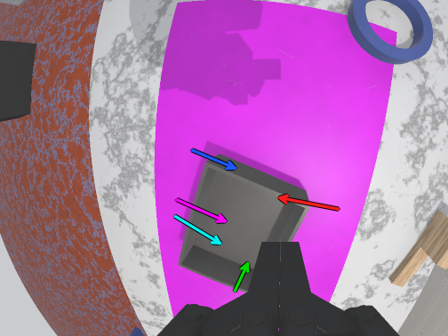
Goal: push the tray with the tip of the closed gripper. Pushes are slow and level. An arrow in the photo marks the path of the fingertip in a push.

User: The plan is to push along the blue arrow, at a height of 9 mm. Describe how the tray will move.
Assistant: It slides, and turns clockwise by about 25° (seen from above).
